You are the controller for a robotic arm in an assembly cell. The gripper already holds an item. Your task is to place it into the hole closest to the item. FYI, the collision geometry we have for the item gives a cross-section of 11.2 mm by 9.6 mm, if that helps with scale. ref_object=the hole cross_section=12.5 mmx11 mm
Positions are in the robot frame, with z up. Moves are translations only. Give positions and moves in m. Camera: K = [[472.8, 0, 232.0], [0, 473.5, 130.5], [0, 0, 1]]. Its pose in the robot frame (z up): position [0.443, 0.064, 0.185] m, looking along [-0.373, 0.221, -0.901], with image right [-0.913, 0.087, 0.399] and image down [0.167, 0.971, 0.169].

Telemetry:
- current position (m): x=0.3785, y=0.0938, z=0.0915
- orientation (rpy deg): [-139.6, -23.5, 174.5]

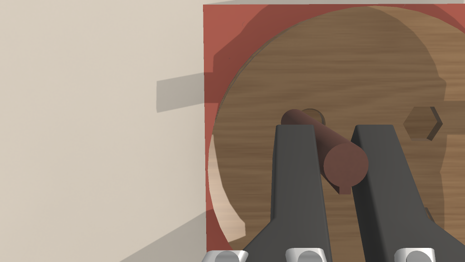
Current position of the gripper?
x=0.3785, y=0.0938, z=0.0915

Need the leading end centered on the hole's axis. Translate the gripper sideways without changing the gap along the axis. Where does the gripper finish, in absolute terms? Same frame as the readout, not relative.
x=0.3728, y=0.0960, z=0.0941
